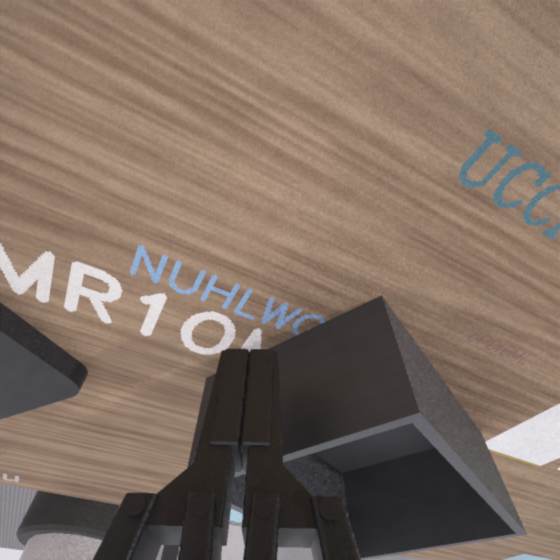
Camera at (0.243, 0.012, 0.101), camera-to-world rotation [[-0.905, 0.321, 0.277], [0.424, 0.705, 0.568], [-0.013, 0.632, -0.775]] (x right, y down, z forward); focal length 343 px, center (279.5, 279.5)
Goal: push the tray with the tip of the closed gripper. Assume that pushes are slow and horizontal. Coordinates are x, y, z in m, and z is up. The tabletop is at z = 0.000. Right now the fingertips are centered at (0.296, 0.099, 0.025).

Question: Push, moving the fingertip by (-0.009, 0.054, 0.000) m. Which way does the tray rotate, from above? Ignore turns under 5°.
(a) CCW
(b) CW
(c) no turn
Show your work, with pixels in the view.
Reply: The push goes from (250, 364) to (327, 428).
In the view, it goes mostly right.
The center of mass is at (360, 441). Projected to the push's height, it's at (363, 454).
The push's line passes through the center of mass.
Pushing right, through the center of mass, slides it with almost no turn.
Answer: c

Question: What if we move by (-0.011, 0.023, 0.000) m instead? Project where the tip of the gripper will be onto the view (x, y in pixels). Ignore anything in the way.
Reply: (303, 390)
